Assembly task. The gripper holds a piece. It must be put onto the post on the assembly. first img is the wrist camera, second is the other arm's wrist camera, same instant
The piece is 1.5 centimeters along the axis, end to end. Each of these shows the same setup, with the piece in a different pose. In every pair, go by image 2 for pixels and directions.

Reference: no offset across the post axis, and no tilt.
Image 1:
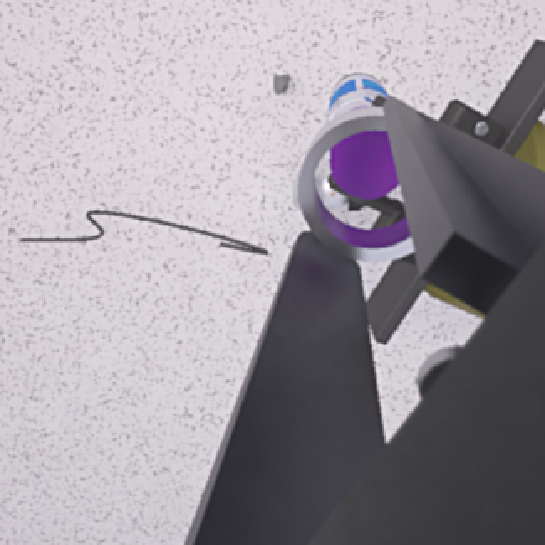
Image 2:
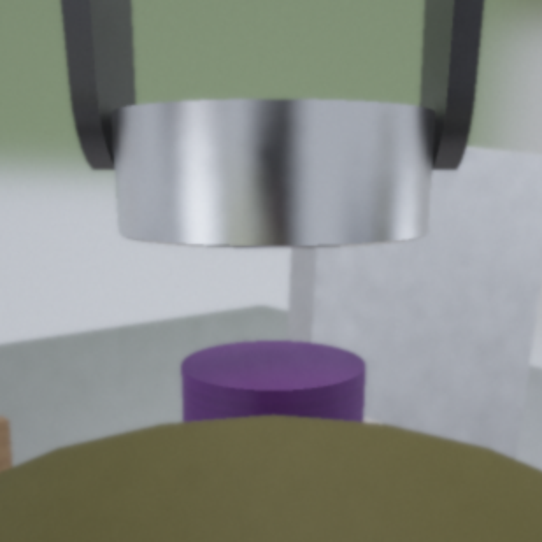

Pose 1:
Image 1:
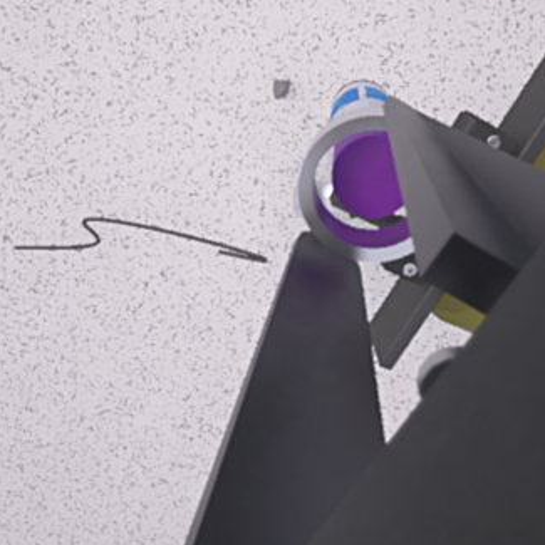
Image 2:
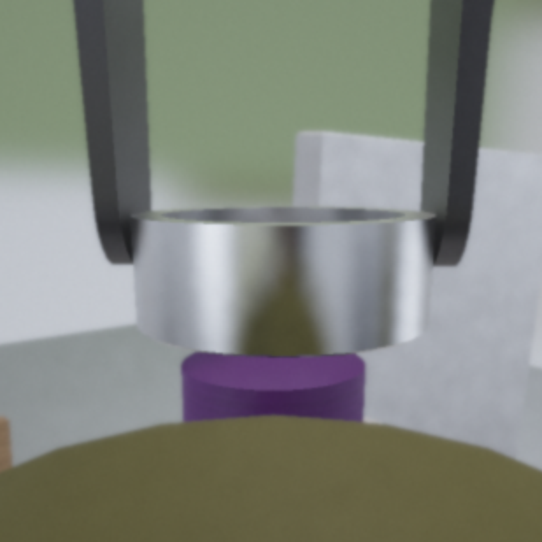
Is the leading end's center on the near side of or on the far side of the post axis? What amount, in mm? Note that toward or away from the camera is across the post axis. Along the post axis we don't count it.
1.8 mm to the far side
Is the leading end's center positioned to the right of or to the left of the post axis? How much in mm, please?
1.3 mm right
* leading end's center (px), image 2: (282, 320)

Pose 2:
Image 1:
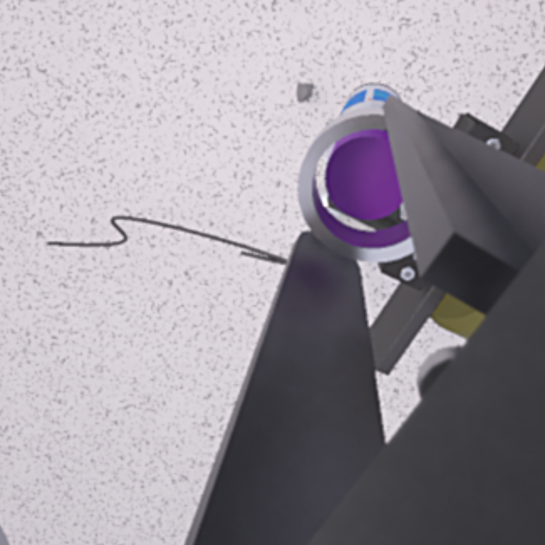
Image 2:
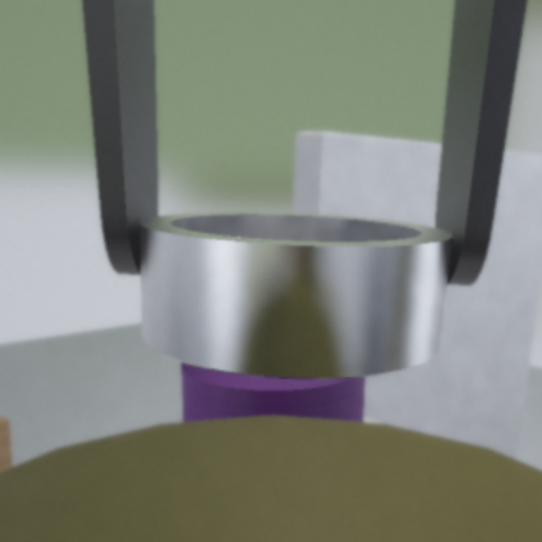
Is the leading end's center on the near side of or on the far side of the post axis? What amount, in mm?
0.5 mm to the near side
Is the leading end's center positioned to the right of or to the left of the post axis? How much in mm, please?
2.4 mm right
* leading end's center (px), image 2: (290, 334)

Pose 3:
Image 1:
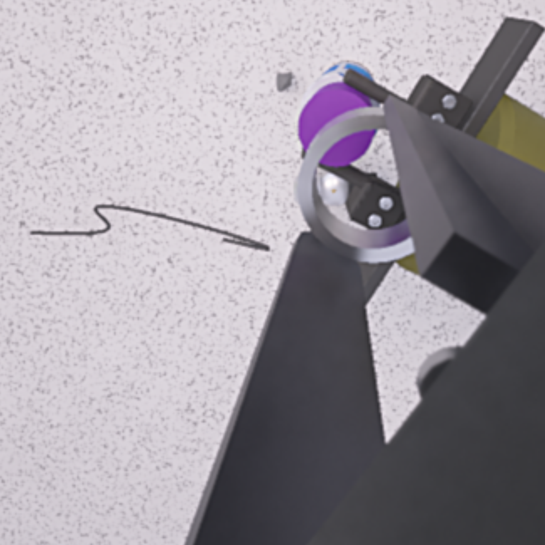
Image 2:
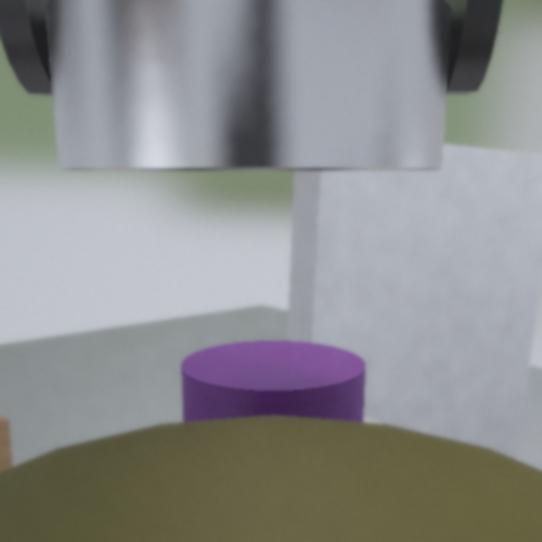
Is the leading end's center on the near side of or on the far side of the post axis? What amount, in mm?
15.1 mm to the near side
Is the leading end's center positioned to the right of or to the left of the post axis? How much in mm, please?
2.6 mm left
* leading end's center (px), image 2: (251, 171)

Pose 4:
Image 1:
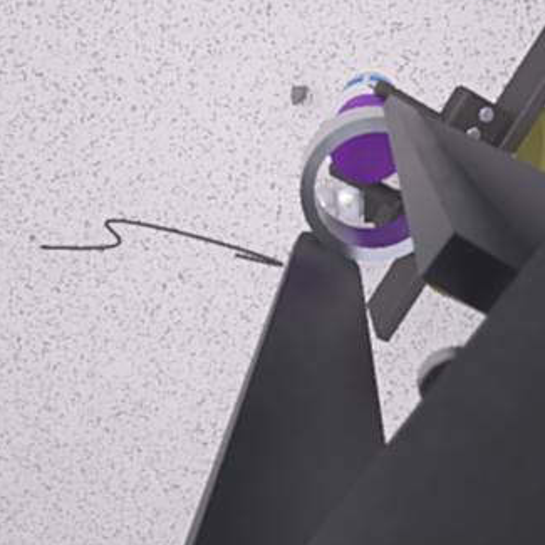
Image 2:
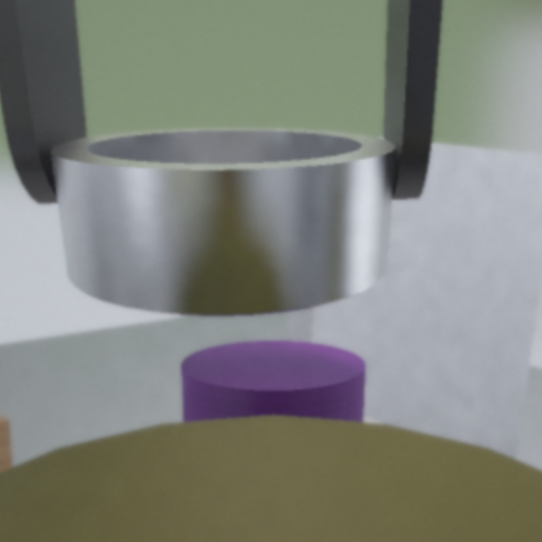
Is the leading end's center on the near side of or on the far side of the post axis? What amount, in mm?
3.8 mm to the near side
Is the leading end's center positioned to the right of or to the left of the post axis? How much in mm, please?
5.8 mm left
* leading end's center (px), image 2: (229, 262)
